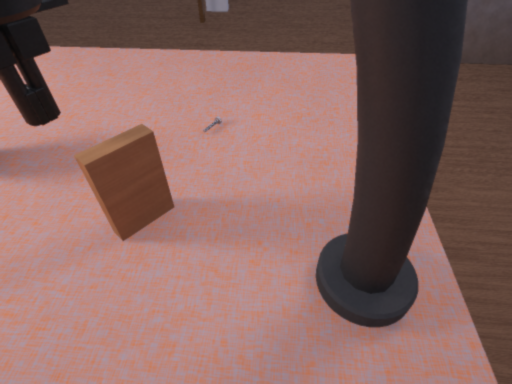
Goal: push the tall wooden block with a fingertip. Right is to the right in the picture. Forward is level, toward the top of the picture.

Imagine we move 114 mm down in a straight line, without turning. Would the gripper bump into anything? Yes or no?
No
